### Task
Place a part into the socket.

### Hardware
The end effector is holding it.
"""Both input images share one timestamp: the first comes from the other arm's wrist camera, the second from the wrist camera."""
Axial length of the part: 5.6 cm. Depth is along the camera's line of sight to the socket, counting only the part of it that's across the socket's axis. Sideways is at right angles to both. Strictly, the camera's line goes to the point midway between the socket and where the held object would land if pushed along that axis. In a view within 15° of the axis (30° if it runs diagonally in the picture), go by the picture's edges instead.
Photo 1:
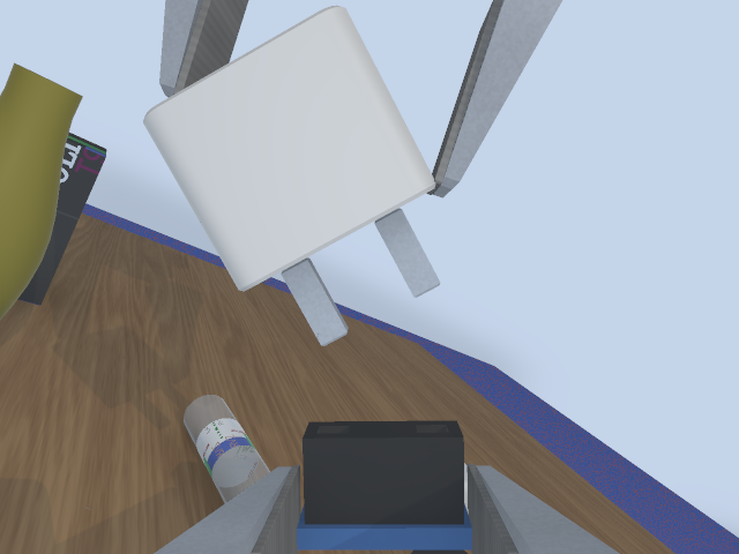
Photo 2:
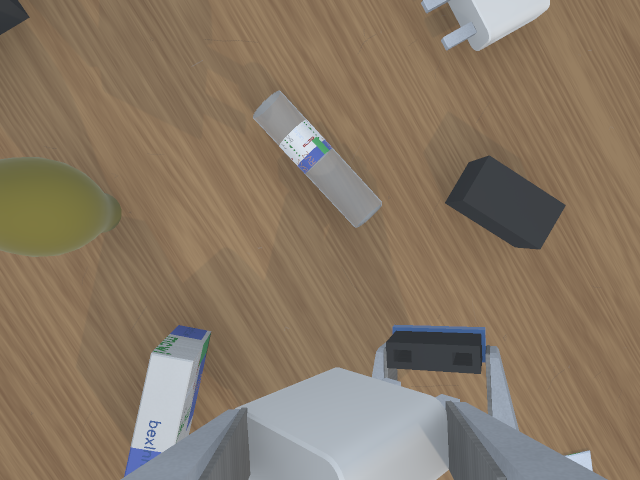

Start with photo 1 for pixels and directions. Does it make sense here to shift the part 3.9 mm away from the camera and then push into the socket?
No. Swing the part's rear end 27° right and 3° away from the camera, pivoting on its tip. Then make that move, and push it straight in.

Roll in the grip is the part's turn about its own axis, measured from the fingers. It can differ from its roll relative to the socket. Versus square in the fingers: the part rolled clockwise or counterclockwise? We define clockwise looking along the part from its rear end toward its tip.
counterclockwise

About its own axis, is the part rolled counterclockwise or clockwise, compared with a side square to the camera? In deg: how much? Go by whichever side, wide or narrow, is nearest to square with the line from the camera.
5° clockwise
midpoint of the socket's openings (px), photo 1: x=382, y=429
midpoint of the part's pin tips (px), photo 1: x=381, y=314
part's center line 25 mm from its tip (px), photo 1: x=324, y=210
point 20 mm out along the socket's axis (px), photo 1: x=381, y=340
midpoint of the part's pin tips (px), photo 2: x=421, y=393
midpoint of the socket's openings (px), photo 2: x=431, y=357
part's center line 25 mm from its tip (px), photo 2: x=368, y=422
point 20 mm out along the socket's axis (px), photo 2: x=423, y=374
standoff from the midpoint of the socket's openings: 26.3 mm
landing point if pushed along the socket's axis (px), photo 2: x=432, y=367
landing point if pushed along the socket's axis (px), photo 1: x=383, y=435

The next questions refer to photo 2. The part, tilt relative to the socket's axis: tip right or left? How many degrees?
23° right

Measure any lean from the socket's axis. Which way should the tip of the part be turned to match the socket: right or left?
Left
